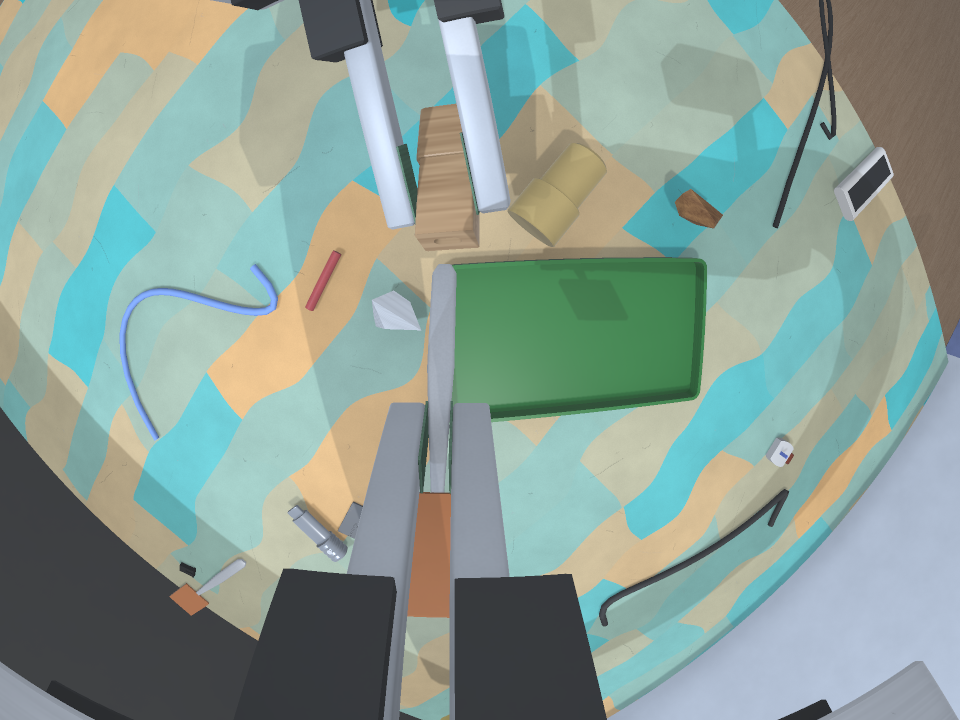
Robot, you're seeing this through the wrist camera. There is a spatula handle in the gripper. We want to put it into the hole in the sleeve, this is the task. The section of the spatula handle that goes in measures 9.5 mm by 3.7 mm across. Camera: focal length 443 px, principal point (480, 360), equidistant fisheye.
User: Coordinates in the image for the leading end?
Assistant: (444, 265)

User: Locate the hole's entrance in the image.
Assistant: (447, 241)

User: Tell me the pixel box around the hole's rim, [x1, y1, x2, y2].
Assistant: [433, 237, 462, 244]

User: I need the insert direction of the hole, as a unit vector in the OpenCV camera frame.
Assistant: [0.00, -0.99, 0.16]

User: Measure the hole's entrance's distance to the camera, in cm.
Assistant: 17.9 cm

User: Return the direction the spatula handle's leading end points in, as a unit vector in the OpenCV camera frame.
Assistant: [0.00, -0.91, 0.41]

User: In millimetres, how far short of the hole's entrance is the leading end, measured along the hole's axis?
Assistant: 10.3 mm

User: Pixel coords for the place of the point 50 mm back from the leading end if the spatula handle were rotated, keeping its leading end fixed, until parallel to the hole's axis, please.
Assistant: (442, 393)

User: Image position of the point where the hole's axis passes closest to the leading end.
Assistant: (447, 264)

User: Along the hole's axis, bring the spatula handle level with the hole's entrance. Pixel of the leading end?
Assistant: (445, 242)

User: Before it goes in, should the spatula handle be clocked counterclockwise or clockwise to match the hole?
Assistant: counterclockwise

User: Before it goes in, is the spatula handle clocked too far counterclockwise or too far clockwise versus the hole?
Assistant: clockwise

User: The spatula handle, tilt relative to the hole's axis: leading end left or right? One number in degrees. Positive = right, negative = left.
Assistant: +1

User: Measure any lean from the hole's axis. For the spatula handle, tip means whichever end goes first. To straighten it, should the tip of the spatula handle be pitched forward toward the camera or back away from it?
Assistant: The tip should be pitched forward toward the camera.

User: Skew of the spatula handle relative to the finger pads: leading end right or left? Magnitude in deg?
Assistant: Right, 1°
